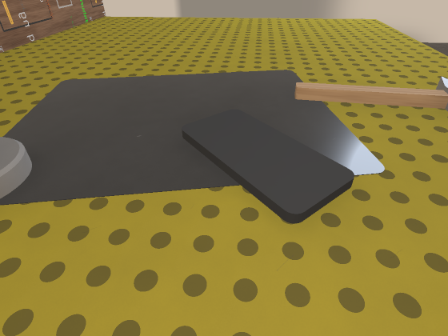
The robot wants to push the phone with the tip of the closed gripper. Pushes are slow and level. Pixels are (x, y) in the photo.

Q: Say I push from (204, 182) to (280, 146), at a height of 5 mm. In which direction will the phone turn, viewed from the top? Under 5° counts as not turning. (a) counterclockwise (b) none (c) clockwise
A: a
